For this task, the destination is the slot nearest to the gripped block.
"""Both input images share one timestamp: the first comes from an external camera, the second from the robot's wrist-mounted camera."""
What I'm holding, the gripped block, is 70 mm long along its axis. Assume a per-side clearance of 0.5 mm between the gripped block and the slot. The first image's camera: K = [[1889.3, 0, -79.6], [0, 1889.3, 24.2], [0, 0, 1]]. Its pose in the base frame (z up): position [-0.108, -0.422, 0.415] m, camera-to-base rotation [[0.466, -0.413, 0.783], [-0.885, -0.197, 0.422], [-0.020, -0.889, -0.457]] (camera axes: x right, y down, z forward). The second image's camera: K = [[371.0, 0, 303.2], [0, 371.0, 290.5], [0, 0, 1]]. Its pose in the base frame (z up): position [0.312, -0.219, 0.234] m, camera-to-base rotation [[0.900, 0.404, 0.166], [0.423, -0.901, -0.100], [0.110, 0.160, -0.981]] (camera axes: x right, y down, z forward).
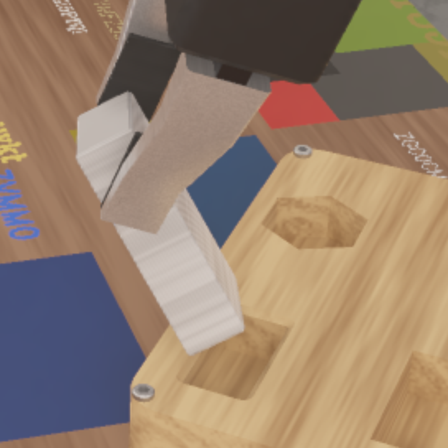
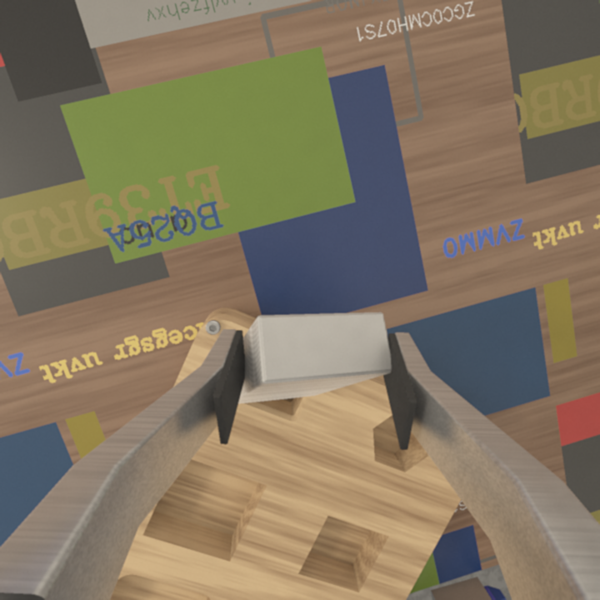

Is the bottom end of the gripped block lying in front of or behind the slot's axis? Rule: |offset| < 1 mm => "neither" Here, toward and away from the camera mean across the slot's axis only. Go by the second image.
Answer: in front

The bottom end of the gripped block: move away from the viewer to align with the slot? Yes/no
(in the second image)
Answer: yes

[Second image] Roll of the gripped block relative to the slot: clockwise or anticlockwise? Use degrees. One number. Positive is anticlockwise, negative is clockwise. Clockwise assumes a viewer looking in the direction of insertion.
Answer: +26

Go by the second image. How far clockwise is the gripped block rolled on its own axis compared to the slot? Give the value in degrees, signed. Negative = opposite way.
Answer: -26

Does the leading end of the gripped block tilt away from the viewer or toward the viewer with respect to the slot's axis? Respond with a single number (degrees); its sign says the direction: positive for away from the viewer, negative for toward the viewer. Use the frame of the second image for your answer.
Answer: +30

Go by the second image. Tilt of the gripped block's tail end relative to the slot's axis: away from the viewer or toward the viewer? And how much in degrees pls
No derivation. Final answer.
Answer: toward, 30°

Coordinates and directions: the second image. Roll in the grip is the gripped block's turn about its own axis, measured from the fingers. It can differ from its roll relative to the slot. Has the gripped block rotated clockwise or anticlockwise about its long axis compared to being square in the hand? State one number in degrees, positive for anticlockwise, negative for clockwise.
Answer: +9

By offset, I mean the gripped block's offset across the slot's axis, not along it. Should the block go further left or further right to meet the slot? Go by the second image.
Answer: left

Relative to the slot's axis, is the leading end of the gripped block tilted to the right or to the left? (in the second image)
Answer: left

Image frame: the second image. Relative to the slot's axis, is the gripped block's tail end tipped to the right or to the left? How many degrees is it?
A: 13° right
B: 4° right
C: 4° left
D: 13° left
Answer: A
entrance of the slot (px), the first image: (236,349)
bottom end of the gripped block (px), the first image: (214,318)
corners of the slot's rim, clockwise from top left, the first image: (228,305), (289,321), (245,396), (181,378)
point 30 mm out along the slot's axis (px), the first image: (242,266)
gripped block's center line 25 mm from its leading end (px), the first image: (175,249)
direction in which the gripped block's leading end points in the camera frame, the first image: [0.49, 0.85, 0.17]
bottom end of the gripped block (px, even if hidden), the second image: (271,378)
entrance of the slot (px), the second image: (263,385)
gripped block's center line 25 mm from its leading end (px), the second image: (286,369)
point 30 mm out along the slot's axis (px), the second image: (264,416)
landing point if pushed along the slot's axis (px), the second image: (271,371)
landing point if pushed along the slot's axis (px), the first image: (212,342)
